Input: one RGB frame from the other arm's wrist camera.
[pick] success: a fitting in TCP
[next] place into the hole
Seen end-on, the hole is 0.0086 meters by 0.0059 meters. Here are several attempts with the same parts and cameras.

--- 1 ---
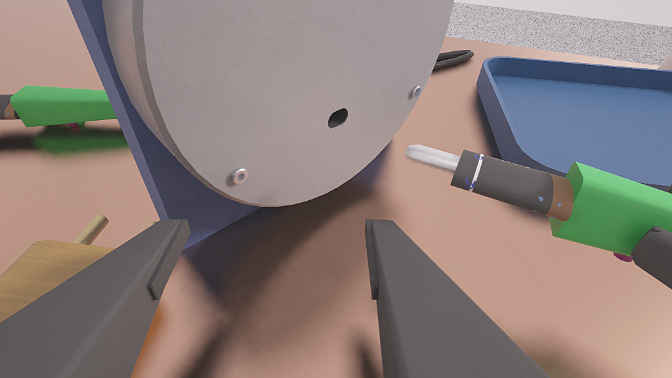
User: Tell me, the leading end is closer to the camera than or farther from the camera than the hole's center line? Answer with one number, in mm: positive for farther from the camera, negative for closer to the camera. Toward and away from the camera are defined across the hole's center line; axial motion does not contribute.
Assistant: 1
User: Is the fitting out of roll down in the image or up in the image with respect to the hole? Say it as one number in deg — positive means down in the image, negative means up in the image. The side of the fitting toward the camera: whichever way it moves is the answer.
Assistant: -15.2
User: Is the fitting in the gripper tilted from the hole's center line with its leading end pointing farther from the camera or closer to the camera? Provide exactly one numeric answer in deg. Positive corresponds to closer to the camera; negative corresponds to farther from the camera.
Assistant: 15.8
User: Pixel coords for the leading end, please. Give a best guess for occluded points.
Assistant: (407,151)
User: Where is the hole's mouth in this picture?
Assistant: (338,118)
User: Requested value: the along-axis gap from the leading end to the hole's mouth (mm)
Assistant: 27

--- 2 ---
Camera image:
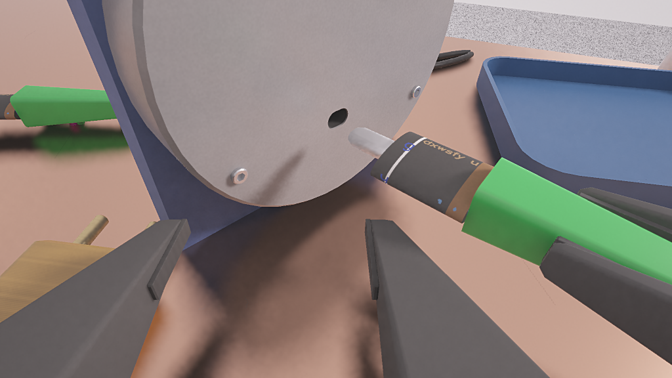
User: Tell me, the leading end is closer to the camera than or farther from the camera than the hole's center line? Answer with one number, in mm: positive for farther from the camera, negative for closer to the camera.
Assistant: -3
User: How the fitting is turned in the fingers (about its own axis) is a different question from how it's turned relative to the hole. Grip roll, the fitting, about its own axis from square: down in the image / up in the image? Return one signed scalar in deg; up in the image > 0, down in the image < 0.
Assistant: -7.0
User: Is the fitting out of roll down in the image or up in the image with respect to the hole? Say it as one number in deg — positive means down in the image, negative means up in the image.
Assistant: 7.0
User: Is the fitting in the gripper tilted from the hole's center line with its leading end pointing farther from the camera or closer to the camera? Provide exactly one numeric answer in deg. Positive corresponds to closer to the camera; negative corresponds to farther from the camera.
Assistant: 4.8
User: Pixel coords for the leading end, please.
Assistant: (353,134)
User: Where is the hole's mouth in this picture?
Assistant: (338,118)
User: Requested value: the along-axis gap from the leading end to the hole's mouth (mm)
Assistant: 11

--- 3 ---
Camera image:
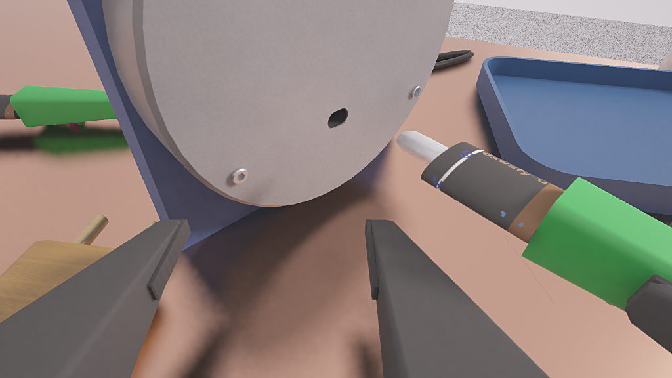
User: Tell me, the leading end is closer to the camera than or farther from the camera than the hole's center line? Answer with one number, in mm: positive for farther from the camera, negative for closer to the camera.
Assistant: -3
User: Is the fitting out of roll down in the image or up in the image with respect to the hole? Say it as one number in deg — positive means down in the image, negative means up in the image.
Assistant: -2.8
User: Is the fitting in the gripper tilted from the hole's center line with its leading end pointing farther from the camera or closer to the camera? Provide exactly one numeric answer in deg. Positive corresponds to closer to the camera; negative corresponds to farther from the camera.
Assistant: -0.7
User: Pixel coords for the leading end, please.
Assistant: (402,136)
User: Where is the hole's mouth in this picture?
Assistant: (338,118)
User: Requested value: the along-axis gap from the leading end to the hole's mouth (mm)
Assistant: 25
